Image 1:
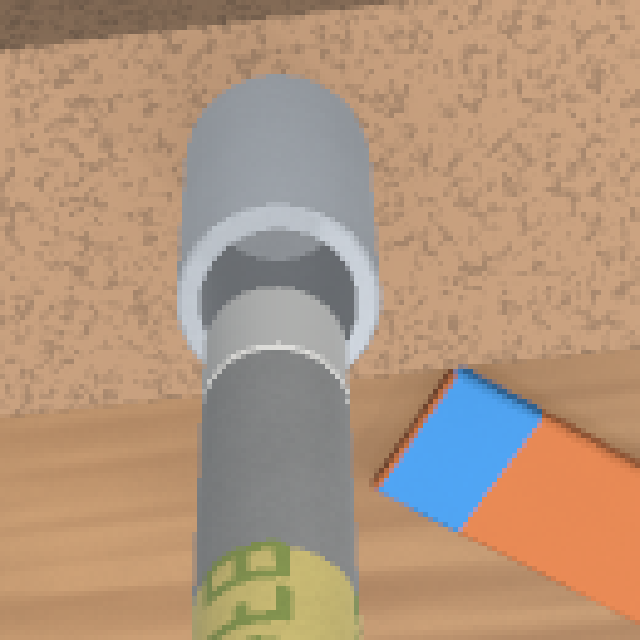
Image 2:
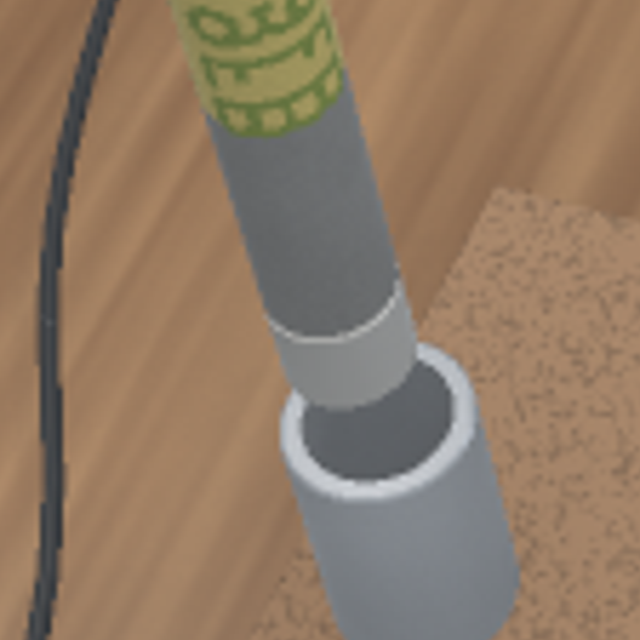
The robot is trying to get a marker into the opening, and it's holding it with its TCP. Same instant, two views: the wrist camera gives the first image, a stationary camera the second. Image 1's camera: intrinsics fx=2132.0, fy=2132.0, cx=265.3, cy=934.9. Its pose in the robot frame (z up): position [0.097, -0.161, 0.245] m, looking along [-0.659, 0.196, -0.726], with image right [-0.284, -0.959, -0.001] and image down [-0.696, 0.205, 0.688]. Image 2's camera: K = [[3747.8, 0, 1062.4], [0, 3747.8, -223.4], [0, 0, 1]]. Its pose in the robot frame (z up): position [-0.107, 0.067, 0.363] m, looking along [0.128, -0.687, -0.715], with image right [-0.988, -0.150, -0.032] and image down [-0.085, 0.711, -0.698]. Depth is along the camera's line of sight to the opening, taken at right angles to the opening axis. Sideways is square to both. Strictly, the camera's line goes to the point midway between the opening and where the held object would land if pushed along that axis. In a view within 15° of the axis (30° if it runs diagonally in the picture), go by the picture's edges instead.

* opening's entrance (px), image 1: (278,305)
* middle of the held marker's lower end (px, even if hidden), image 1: (275,348)
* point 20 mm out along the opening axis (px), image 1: (279,411)
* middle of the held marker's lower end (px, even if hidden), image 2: (351,358)
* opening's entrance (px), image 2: (377,417)
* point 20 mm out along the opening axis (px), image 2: (343,297)
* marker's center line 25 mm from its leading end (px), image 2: (306,200)
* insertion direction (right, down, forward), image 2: [0.03, 0.70, 0.72]
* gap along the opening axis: 10.0 mm
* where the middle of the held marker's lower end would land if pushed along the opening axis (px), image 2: (368,417)
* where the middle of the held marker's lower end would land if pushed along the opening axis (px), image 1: (274,297)

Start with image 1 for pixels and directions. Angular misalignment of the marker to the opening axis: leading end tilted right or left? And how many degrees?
0.0°

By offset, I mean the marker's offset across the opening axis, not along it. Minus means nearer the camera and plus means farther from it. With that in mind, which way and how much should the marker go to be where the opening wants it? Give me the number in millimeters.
+0.8 mm
